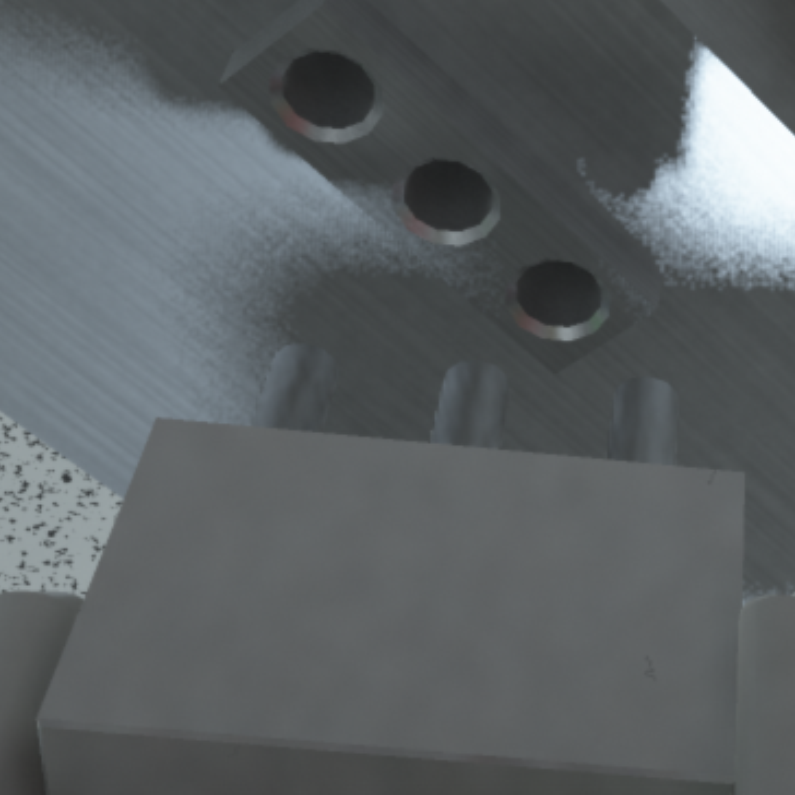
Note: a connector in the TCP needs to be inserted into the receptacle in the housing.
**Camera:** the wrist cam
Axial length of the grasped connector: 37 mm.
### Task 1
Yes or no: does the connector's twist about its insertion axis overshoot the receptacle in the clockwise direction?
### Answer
No

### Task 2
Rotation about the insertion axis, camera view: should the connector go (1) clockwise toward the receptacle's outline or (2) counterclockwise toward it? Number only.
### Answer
1

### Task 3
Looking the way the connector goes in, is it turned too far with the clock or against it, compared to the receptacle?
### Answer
Against it

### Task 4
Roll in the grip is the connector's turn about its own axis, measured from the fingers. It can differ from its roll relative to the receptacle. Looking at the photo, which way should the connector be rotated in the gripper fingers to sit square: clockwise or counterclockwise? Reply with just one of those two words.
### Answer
counterclockwise

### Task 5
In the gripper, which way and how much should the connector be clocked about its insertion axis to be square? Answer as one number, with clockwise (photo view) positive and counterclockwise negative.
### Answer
-7°

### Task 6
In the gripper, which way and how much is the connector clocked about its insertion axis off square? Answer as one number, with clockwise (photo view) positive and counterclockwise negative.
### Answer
7°

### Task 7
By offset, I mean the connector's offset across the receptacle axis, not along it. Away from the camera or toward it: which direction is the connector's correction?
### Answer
Toward the camera.

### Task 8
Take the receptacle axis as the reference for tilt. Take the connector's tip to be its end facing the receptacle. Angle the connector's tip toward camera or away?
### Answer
toward

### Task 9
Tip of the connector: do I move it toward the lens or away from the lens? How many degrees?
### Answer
Toward the lens, 3°

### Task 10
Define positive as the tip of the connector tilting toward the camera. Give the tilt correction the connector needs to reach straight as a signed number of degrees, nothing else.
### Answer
3

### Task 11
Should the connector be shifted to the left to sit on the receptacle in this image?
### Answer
Yes

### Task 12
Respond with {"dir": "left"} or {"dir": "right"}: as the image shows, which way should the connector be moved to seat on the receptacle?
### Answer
{"dir": "left"}
